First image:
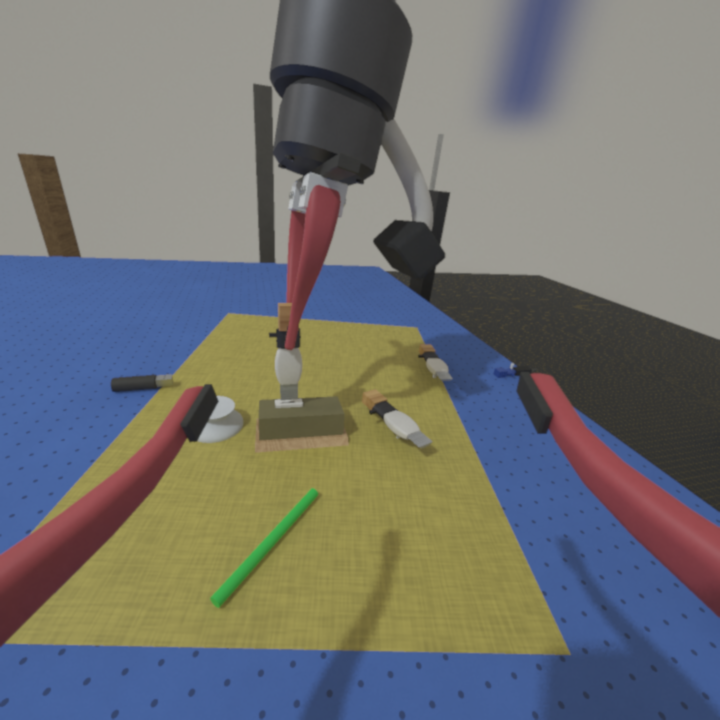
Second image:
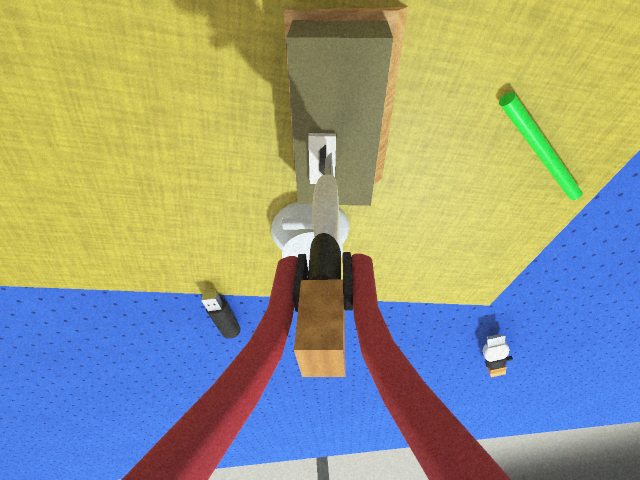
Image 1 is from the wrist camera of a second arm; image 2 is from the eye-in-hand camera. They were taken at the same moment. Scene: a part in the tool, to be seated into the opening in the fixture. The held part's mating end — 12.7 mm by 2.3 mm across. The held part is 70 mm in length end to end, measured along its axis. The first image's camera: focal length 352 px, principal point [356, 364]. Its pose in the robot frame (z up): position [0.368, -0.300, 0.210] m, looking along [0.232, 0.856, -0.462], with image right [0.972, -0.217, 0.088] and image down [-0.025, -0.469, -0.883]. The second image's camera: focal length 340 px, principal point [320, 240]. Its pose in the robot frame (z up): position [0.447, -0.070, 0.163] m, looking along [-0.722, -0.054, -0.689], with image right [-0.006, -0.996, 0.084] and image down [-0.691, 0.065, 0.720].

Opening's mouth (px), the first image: [288, 402]
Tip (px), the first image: [289, 399]
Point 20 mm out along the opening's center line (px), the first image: [288, 377]
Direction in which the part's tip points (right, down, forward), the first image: [-0.06, 0.94, 0.35]
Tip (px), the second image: [329, 167]
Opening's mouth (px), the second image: [322, 161]
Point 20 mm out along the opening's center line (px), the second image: [319, 197]
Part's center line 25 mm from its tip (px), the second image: [327, 216]
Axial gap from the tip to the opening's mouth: 4 mm
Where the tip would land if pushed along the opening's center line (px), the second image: [329, 161]
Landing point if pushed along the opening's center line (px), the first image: [289, 403]
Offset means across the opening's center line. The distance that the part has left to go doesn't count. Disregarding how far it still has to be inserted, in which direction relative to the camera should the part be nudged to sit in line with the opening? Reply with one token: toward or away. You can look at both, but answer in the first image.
away
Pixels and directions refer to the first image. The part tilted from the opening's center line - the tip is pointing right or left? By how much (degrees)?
0°
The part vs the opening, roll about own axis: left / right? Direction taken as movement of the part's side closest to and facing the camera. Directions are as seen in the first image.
Right
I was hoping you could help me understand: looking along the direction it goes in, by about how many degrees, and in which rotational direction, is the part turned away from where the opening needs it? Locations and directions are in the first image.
5° counterclockwise
